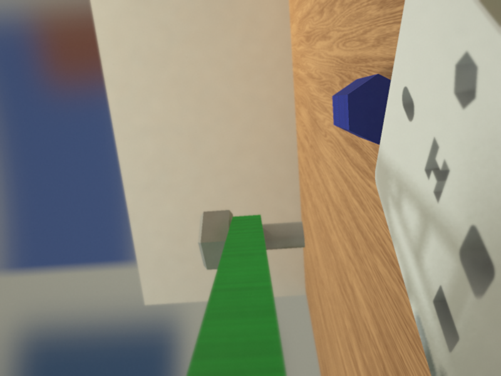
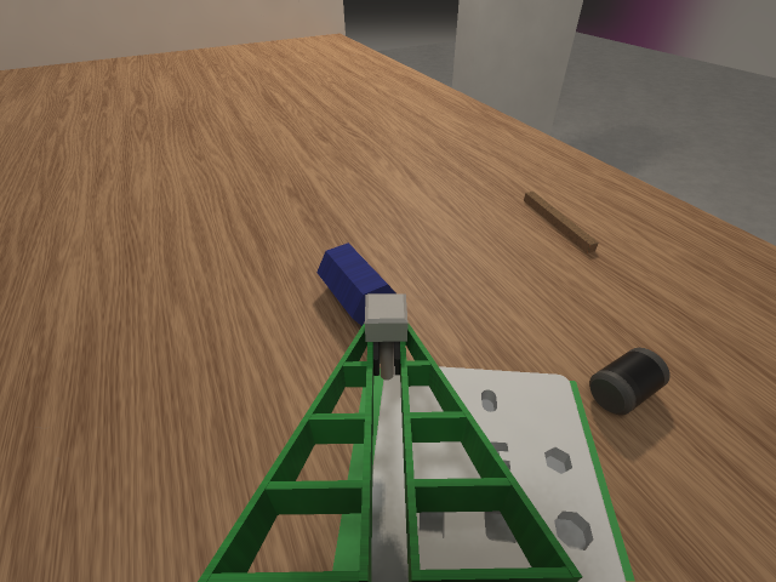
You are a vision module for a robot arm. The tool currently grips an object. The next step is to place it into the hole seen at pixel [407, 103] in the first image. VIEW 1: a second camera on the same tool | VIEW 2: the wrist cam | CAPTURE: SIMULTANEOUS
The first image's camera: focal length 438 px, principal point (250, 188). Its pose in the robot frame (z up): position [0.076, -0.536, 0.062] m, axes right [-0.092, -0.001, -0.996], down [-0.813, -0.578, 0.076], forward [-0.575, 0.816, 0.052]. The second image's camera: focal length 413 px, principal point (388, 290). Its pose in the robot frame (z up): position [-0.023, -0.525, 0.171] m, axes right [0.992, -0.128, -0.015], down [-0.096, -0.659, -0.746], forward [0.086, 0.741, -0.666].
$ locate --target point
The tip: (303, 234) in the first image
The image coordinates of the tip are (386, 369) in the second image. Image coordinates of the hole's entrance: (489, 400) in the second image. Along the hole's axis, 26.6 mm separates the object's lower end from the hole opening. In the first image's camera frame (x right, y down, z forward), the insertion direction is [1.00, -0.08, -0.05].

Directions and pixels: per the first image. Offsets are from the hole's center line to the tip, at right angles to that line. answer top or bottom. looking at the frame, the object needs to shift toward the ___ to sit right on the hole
top

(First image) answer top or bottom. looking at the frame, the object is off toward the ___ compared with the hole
bottom

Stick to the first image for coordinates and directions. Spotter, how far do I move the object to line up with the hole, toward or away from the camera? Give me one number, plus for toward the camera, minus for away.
+24.0 mm
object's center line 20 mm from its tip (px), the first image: (238, 238)
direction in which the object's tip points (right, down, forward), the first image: [1.00, -0.07, -0.05]
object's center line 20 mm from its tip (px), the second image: (386, 331)
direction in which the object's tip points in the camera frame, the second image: [0.01, 0.74, 0.67]
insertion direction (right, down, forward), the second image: [0.01, 0.75, 0.67]
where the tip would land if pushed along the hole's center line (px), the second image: (388, 411)
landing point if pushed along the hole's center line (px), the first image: (391, 228)

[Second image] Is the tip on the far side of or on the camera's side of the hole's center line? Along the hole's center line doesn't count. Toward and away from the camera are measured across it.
camera's side

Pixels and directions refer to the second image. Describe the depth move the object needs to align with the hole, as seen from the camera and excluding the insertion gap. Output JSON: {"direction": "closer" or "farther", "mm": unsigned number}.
{"direction": "farther", "mm": 12.2}
